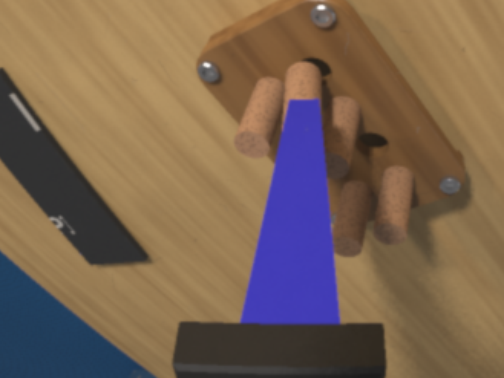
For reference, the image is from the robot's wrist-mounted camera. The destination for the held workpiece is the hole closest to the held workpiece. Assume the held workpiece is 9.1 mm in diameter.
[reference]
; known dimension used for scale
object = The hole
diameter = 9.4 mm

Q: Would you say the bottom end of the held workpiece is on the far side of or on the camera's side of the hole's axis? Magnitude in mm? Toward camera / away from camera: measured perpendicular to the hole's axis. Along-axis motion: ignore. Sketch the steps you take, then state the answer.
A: Leading end at (303, 77), hole at (314, 72)
Gap along the axis ≈ 3.5 mm
Pushed straight in, it lands at (306, 68)
Its miss has a component of 0.8 px towards the camera
Scale that way ≈ 3.0 px/mm
Offset = 0.8 / 3.0 = 0.3 mm
=> Camera's side, 0.3 mm

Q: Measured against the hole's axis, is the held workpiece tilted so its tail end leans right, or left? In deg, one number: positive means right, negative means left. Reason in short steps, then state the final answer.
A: Leading end at (303, 77)
10 mm back along its center line: (302, 99)
If it were straight, that would be at (295, 102)
The difference has a component of 6.4 px right
At about 4.12 px/mm, that's 6.4 / 4.12 = 1.6 mm
Its tail end leans asin(1.6 / 10) = 9° that way, so its leading end points left
=> 9

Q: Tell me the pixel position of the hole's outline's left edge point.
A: (296, 66)

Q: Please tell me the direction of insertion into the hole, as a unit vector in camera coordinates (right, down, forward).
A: [0.20, -0.58, 0.79]

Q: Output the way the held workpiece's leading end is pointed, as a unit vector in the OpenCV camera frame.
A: [0.02, -0.51, 0.86]

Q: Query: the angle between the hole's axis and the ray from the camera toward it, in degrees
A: 39°

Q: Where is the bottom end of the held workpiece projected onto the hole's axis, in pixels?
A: (311, 80)
